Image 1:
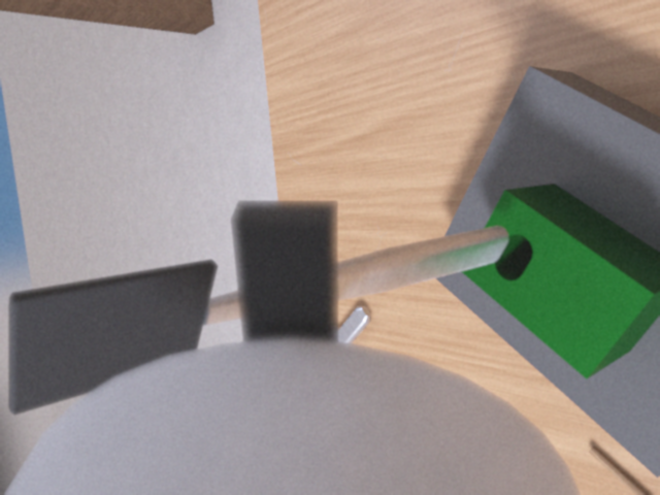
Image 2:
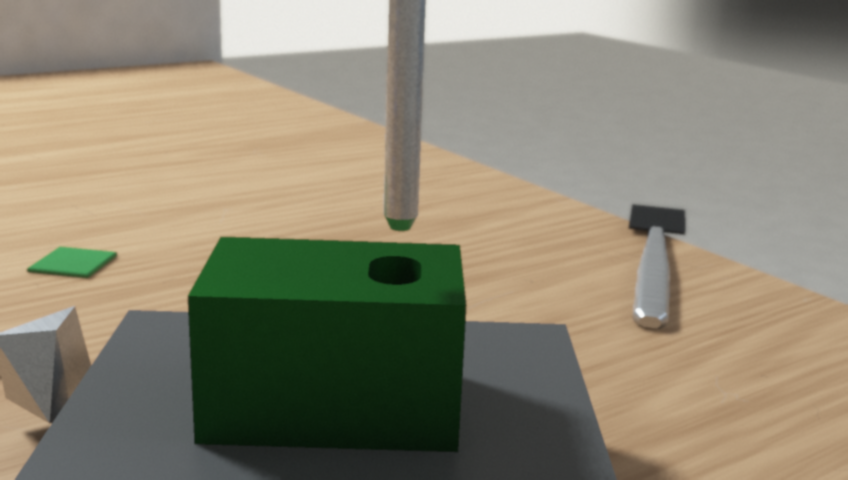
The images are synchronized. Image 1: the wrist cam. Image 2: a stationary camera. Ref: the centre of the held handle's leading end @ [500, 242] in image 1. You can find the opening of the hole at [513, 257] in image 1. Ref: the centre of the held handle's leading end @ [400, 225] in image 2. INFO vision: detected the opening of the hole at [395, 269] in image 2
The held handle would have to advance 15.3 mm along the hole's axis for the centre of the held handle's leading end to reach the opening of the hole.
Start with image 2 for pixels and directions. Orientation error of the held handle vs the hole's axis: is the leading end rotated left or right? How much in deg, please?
0°
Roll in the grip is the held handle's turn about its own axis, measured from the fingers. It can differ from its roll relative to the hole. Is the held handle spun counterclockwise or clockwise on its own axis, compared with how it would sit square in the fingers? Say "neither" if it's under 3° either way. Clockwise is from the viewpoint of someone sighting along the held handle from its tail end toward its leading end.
Clockwise
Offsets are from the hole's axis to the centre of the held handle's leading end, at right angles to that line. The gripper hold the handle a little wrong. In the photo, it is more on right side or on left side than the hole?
Right side
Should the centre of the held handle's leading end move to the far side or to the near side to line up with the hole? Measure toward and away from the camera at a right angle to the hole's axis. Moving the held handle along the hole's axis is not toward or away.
Far side
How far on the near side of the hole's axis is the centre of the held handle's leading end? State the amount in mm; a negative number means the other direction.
9
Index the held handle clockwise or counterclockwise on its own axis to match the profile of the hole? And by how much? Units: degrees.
0°
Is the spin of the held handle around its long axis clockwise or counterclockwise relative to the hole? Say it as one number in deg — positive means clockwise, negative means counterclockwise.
0
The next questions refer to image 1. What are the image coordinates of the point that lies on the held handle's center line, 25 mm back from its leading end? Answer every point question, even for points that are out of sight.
[460, 252]
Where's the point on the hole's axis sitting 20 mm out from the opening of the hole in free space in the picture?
[484, 265]
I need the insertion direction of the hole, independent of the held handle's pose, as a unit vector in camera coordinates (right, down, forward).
[0.74, -0.14, 0.66]
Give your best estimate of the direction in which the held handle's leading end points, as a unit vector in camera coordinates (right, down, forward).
[0.74, -0.14, 0.66]
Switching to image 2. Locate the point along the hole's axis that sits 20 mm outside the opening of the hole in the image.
[397, 195]
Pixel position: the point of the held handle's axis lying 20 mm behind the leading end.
[403, 145]
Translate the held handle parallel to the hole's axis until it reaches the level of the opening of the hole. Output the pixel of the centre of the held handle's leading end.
[398, 283]
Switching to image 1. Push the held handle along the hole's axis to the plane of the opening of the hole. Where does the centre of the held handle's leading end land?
[521, 237]
